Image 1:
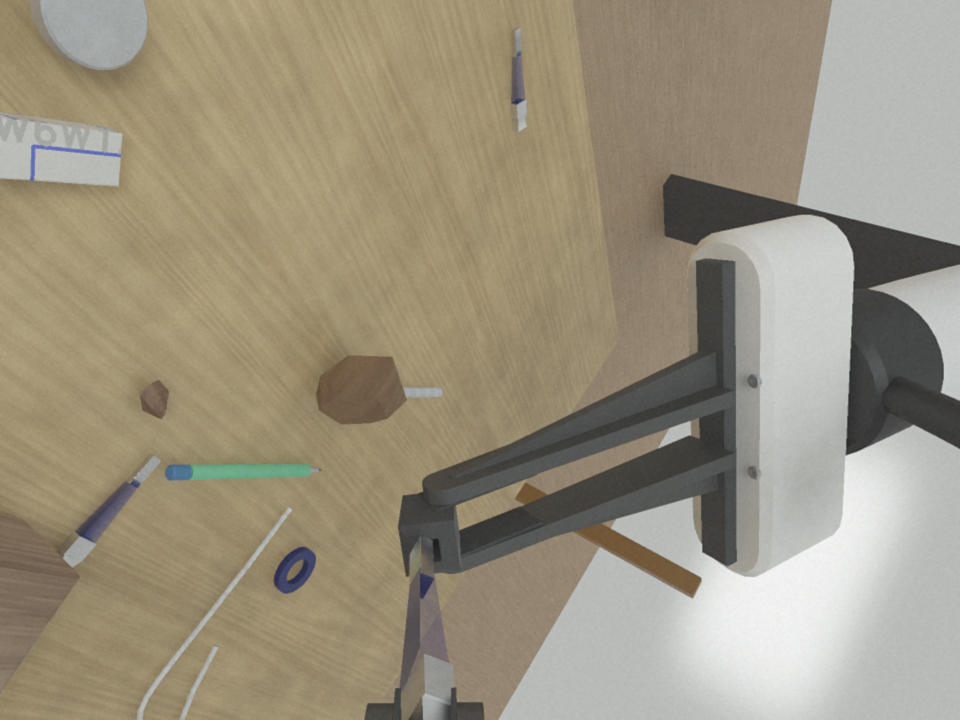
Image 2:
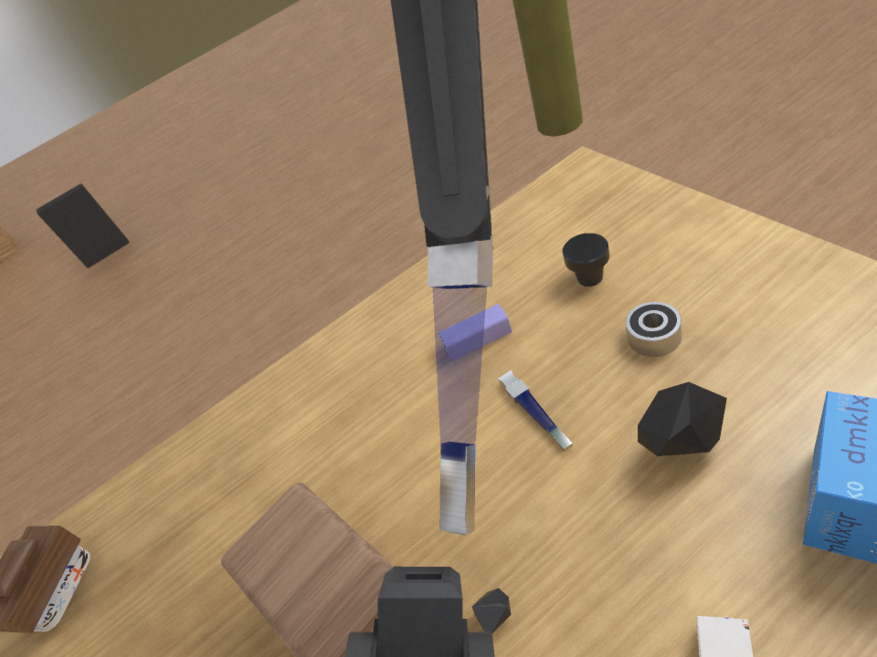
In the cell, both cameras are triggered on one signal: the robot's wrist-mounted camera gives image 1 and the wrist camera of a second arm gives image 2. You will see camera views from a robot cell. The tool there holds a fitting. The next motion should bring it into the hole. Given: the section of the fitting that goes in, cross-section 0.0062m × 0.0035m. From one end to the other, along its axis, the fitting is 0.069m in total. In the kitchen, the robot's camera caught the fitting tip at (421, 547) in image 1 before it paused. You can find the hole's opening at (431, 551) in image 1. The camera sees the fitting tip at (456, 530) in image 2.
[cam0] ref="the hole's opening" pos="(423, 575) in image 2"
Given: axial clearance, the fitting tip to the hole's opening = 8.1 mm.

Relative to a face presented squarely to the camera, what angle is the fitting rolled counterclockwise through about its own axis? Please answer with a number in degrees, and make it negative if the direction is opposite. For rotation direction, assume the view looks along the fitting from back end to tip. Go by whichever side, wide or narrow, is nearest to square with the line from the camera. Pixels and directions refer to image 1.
-28

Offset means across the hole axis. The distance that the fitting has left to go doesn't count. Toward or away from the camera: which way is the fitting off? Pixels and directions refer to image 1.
Toward the camera

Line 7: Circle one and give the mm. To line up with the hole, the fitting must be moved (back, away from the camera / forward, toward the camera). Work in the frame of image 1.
Back, away from the camera, 6.1 mm

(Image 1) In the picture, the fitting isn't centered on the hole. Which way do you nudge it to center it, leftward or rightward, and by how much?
Rightward, 2.9 mm

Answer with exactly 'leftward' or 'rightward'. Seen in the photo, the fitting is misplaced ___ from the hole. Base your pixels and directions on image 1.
leftward

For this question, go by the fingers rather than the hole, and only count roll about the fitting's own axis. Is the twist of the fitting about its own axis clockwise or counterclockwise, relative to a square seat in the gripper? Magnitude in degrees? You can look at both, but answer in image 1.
26° clockwise

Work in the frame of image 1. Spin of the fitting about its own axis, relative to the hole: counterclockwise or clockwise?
clockwise

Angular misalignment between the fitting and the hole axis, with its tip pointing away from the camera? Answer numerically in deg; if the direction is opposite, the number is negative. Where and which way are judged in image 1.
1
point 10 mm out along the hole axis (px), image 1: (430, 573)
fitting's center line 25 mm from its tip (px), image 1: (422, 606)
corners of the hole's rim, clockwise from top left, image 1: (422, 540), (438, 539), (441, 561), (425, 563)
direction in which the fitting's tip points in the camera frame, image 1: [-0.09, -0.26, 0.96]
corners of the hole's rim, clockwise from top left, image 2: (406, 572), (441, 572), (441, 578), (404, 578)
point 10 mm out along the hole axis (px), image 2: (423, 522)
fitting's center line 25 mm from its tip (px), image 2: (458, 404)
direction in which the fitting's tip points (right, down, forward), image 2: [-0.01, 1.00, -0.03]
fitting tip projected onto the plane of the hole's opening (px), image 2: (457, 572)
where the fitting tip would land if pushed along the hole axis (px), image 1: (422, 530)

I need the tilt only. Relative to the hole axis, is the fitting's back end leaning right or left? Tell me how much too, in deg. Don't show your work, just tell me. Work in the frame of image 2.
1° right
